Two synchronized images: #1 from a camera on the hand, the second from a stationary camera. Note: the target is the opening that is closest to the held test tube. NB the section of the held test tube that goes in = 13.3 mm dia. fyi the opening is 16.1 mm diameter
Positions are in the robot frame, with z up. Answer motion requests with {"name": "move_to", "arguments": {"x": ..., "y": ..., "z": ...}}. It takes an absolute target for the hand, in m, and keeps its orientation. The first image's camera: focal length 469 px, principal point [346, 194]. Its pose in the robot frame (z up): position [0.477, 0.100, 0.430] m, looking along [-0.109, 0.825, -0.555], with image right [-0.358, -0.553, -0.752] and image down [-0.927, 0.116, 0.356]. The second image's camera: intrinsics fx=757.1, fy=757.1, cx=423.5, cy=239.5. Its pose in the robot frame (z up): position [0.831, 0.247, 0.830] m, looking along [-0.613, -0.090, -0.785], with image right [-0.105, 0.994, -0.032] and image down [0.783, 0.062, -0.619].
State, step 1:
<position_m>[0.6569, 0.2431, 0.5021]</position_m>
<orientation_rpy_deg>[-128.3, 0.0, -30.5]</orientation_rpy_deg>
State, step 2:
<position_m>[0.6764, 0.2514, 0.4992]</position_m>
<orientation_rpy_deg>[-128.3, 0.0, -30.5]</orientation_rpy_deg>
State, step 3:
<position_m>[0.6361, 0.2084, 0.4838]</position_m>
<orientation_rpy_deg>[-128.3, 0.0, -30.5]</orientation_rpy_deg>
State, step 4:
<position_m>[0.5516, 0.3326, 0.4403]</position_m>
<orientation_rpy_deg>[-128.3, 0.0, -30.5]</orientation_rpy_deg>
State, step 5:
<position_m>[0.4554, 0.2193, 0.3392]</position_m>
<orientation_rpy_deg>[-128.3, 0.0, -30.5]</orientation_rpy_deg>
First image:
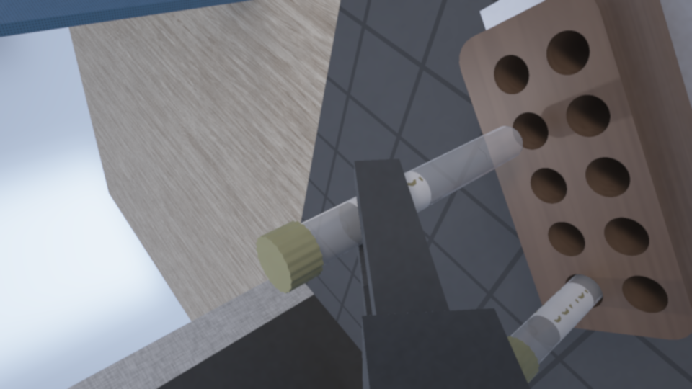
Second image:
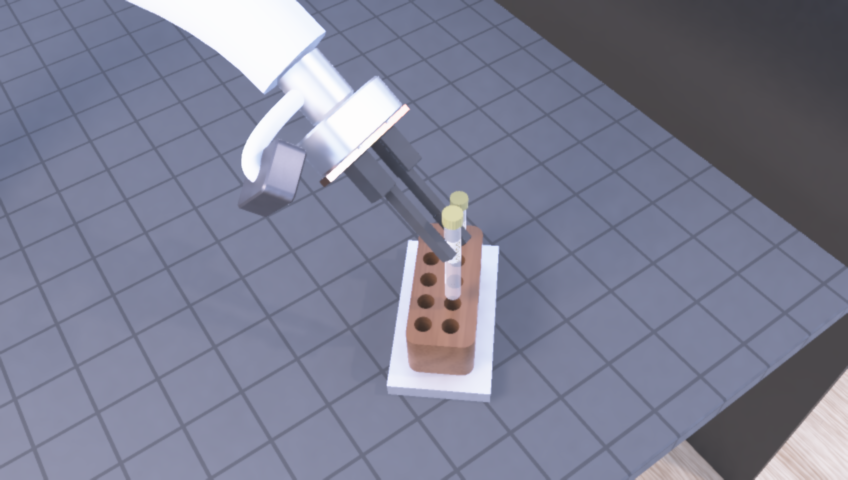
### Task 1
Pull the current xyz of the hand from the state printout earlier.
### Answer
[0.4554, 0.2193, 0.3392]
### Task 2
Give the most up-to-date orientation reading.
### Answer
[-128.3, 0.0, -30.5]
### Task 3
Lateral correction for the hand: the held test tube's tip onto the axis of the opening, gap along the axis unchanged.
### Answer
{"name": "move_to", "arguments": {"x": 0.4552, "y": 0.2190, "z": 0.3392}}
